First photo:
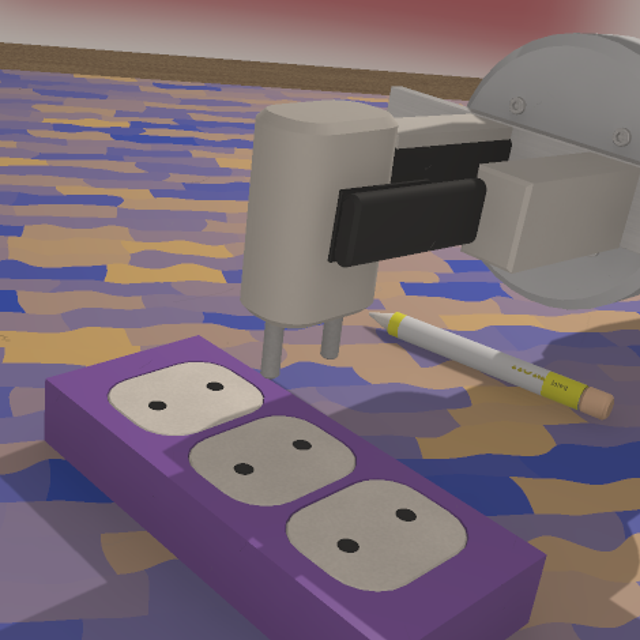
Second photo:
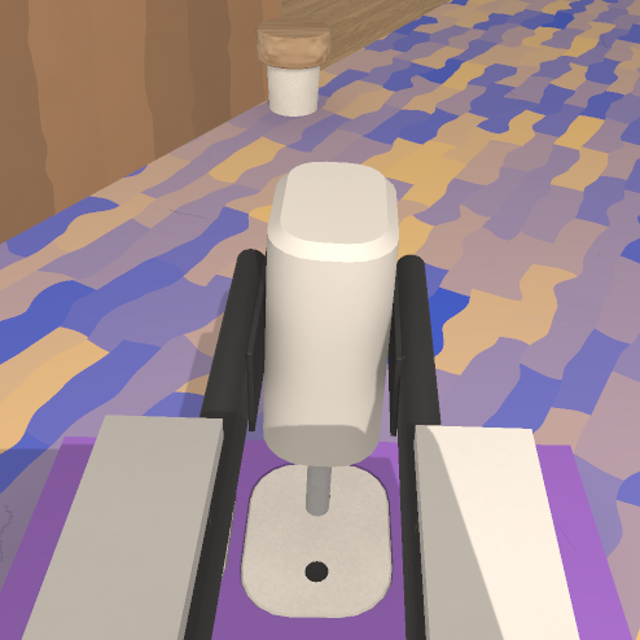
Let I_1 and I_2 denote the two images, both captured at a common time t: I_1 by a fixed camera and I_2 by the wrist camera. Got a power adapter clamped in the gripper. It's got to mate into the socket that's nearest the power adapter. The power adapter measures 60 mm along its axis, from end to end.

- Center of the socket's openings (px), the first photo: (273, 456)
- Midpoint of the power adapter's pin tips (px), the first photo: (300, 365)
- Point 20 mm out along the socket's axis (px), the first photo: (283, 384)
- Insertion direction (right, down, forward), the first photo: [-0.12, 0.91, 0.39]
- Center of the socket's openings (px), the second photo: (318, 532)
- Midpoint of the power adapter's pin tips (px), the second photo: (319, 469)
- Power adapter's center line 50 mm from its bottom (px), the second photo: (332, 252)
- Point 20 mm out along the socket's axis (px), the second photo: (319, 462)
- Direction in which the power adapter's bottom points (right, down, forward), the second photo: [-0.07, 0.91, 0.42]
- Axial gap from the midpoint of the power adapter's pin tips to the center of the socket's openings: 0.0234 m
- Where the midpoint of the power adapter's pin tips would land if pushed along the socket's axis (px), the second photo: (317, 552)
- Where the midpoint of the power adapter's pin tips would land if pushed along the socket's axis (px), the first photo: (288, 450)

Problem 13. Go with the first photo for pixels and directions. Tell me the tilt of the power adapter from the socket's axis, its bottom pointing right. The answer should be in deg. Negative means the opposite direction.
1

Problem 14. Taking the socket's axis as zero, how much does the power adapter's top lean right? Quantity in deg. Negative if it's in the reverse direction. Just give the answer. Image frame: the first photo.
-1

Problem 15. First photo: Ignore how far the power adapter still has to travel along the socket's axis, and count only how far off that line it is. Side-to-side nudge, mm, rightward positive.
-3.4 mm

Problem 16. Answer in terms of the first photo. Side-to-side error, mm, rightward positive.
3.4 mm

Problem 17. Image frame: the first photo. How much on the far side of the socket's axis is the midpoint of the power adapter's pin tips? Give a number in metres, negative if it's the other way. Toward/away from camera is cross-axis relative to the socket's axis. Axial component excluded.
0.0037

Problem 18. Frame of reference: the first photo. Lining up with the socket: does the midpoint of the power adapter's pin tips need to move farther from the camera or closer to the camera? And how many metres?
Closer, 0.0037 m

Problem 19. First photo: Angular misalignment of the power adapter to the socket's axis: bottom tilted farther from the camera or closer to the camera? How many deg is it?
Closer, 1°
